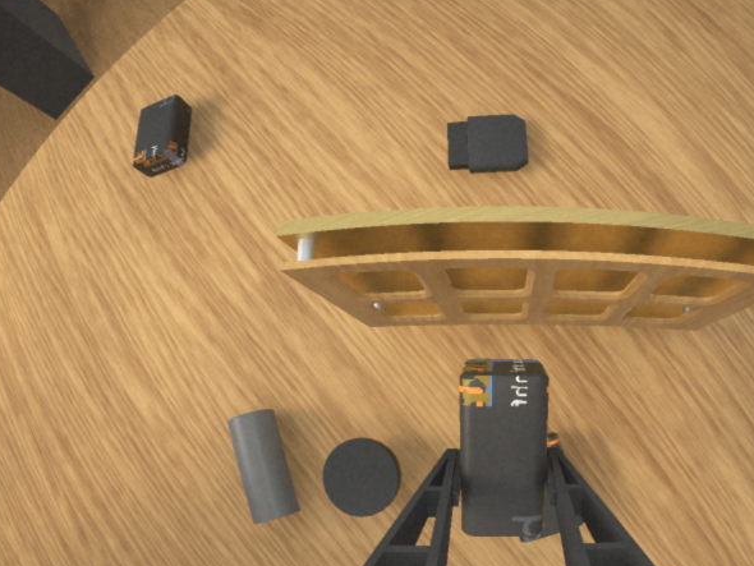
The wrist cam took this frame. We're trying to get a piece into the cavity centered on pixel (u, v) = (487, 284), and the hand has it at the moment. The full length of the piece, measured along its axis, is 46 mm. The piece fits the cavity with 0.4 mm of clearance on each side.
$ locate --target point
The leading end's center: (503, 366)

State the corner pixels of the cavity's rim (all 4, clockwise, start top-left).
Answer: (442, 270), (528, 269), (524, 296), (453, 296)
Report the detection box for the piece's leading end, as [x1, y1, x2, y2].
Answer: [461, 358, 547, 376]
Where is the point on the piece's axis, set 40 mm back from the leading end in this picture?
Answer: (502, 497)
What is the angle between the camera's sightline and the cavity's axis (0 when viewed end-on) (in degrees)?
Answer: 75°
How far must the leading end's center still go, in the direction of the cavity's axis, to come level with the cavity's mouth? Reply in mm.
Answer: 27.2 mm
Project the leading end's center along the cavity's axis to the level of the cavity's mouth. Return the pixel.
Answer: (504, 273)
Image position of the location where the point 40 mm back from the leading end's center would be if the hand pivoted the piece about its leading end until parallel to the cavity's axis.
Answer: (503, 507)
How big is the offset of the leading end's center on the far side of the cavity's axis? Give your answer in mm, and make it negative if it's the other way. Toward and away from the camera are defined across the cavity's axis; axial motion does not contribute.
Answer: -12.2
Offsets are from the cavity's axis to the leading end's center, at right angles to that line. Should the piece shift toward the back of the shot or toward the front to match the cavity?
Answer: Toward the back
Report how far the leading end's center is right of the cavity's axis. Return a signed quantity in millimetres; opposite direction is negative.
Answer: 4.9
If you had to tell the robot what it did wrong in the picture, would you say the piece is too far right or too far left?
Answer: I'd say it's too far right.
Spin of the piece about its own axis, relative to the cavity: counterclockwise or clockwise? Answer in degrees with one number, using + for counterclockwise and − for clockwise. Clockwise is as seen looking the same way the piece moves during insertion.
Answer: -1
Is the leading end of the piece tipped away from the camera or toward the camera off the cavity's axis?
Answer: toward
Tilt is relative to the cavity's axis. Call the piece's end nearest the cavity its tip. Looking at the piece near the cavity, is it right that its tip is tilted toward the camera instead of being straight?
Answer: Yes
